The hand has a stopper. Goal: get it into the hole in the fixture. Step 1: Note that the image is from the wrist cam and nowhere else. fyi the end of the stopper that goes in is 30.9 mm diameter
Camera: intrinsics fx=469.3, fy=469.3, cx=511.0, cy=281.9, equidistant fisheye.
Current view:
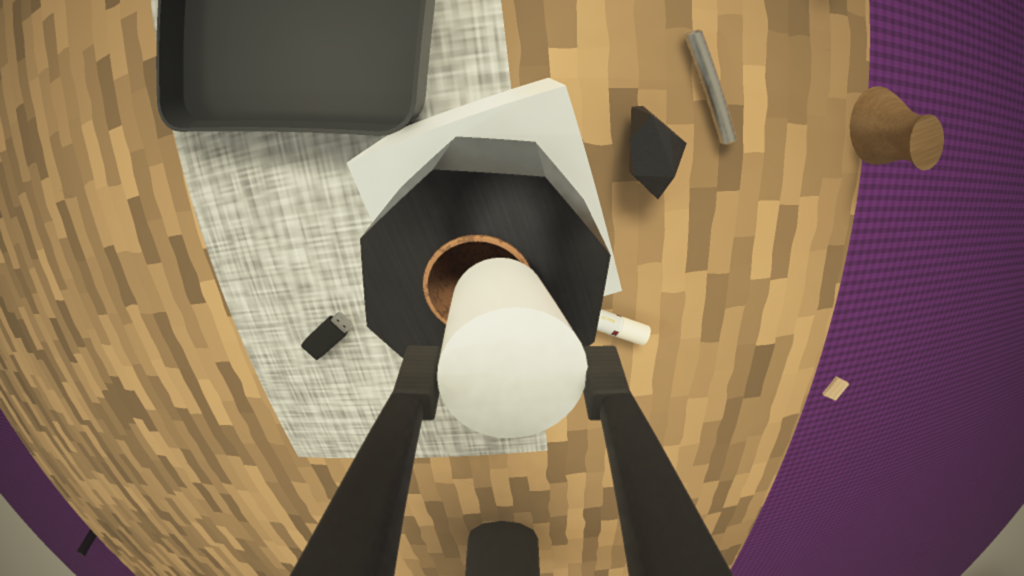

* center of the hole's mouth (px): [478, 288]
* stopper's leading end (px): [499, 303]
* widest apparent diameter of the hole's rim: 102 px
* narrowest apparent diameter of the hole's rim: 90 px
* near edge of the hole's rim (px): [481, 241]
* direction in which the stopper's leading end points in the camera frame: [-0.09, -0.31, 0.95]
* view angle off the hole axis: 28°
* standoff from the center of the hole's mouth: 3.8 mm
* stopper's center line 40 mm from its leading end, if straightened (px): [495, 387]
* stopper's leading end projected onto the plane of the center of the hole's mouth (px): [499, 297]
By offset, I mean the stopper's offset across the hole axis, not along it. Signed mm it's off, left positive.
-6.9 mm
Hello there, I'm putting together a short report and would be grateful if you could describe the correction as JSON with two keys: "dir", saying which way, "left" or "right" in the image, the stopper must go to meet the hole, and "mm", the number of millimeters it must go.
{"dir": "left", "mm": 6.9}
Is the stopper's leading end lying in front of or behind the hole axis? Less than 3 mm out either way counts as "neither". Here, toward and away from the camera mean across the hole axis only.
neither
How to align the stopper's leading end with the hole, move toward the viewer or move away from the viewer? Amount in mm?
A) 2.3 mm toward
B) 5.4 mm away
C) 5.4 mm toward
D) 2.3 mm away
A
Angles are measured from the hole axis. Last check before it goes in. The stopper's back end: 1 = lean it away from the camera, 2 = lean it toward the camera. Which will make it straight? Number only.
1
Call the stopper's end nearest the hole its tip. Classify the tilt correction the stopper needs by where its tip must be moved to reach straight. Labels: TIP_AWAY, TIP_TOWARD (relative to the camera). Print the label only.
TIP_TOWARD
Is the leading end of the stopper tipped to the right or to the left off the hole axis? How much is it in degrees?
left, 4°
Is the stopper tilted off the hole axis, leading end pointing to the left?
yes
